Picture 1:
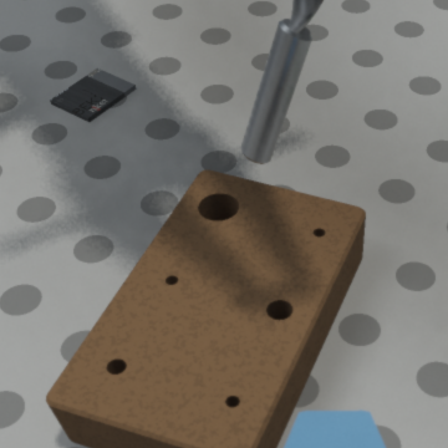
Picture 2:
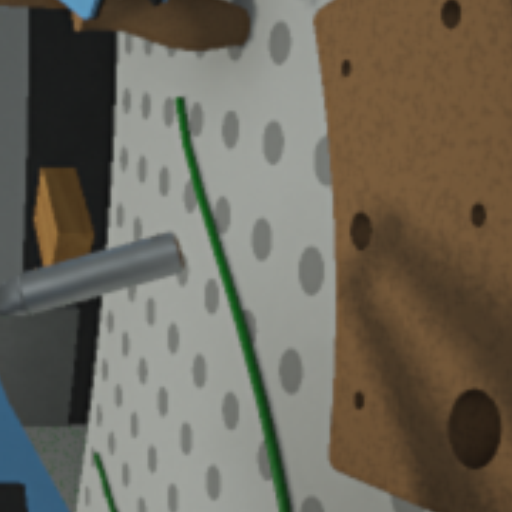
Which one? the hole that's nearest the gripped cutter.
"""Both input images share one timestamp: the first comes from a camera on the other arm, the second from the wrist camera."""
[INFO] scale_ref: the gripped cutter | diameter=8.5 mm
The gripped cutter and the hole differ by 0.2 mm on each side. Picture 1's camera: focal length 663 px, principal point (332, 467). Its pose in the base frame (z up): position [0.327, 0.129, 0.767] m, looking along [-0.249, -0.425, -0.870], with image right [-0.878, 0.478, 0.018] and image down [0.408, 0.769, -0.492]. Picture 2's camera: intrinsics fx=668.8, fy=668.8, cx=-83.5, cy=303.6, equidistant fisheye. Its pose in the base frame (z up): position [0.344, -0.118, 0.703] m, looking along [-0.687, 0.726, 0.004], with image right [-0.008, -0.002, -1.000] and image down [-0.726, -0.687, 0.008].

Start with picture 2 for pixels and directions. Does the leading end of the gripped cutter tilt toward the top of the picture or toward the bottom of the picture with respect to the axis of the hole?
up

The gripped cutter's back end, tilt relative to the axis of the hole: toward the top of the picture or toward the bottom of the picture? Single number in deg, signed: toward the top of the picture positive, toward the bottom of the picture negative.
-16

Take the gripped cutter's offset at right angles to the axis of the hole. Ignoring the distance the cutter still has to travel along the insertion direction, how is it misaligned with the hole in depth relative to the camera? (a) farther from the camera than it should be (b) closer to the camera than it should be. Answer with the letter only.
b

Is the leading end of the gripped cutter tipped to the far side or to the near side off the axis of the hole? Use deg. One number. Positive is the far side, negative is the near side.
-17

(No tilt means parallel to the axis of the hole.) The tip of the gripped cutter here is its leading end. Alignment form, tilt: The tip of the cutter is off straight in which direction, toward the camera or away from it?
The tip is off straight by 17° toward the camera.
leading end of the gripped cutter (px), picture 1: (255, 156)
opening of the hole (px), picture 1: (279, 310)
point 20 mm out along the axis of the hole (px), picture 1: (276, 264)
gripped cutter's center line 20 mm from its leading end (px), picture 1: (278, 82)
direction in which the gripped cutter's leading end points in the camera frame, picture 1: [-0.38, 0.58, 0.72]
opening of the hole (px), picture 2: (360, 231)
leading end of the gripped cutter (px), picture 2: (180, 251)
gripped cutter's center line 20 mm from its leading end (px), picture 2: (84, 277)
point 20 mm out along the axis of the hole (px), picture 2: (292, 227)
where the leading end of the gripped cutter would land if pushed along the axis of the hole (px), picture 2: (378, 255)
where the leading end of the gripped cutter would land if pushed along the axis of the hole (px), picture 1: (267, 292)

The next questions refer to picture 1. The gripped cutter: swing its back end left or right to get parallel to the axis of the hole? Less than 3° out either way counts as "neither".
left
